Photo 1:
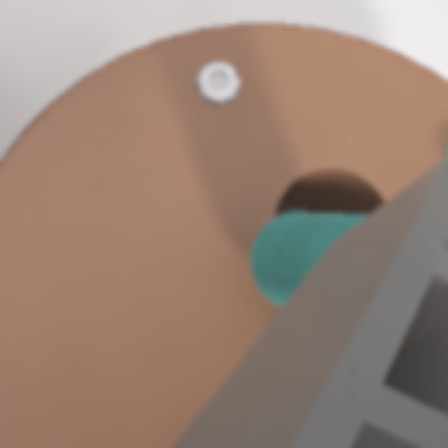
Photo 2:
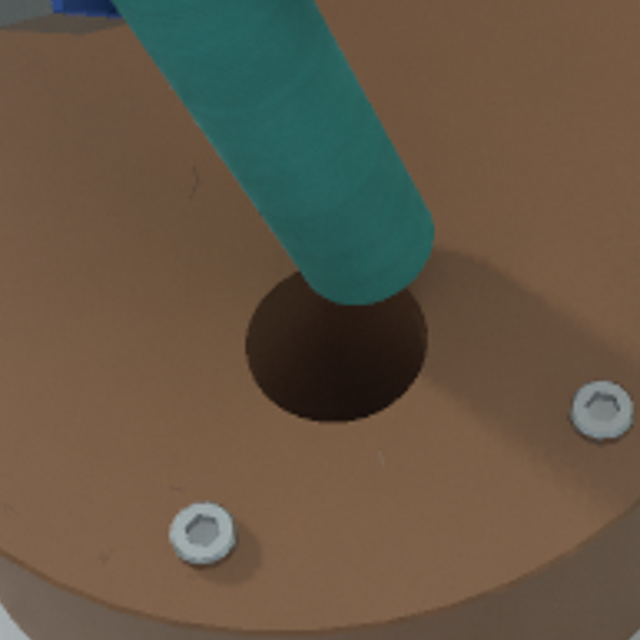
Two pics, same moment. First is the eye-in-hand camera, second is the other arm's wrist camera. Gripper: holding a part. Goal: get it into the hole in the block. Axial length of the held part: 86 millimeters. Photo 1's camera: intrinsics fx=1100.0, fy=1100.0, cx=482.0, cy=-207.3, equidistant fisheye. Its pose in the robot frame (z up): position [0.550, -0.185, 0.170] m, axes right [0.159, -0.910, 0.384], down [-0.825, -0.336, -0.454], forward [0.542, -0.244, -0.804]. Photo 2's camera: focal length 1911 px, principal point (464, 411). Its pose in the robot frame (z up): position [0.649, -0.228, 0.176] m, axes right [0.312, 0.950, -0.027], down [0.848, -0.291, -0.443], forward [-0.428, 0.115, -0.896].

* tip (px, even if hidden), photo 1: (290, 259)
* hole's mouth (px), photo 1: (333, 227)
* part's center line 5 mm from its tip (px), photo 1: (308, 262)
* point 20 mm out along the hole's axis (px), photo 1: (382, 209)
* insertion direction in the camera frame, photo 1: [-0.38, 0.45, 0.80]
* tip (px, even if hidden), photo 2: (372, 252)
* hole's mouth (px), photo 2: (336, 340)
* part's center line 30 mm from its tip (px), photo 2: (241, 41)
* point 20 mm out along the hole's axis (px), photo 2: (313, 212)
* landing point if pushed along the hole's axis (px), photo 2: (374, 268)
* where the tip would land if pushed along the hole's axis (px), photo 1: (285, 261)
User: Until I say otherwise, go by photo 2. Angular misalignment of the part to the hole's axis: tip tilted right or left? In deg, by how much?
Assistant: right, 13.8 degrees
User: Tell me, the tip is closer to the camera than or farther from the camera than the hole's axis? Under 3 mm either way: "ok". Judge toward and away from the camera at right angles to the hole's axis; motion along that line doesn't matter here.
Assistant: farther
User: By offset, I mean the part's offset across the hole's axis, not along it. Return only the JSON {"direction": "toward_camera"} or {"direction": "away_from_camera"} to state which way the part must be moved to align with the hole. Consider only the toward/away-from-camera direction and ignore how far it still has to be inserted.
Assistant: {"direction": "toward_camera"}
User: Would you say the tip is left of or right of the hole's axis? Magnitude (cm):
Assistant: right, 0.41 cm
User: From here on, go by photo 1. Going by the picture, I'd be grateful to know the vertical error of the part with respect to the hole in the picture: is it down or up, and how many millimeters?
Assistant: Down, 4.7 mm
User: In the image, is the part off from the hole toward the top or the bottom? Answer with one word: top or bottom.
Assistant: bottom
